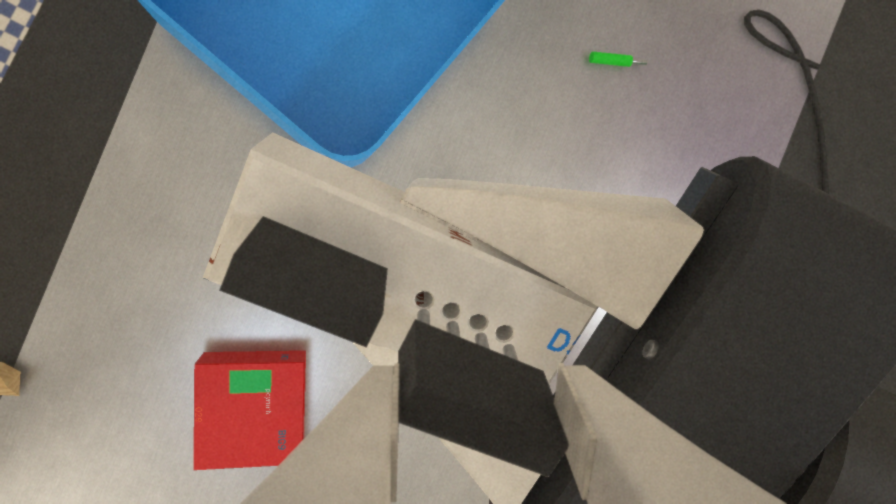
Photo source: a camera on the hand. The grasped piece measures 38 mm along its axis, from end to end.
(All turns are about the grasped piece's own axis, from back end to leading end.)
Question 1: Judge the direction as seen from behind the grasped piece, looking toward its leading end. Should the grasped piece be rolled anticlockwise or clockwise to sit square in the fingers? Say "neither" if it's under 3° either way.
Anticlockwise
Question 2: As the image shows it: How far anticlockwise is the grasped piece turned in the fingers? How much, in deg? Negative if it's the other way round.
-24
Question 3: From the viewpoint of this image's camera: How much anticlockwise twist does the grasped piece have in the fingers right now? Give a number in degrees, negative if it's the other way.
-24
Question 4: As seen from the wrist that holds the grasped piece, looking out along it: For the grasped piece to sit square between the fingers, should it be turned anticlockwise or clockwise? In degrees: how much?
Anticlockwise, 24°
